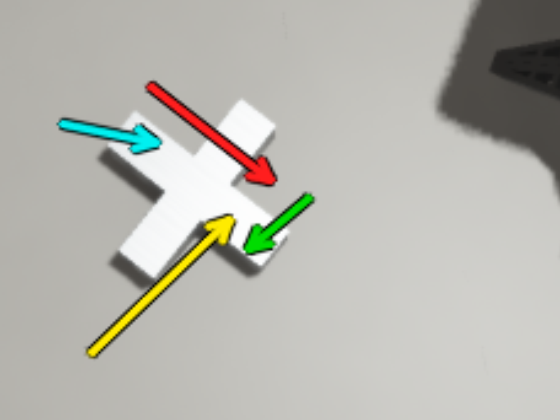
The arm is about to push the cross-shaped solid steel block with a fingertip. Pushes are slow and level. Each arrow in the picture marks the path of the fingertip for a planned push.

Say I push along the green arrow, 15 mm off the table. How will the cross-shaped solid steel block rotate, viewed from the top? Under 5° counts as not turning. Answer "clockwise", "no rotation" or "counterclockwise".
clockwise
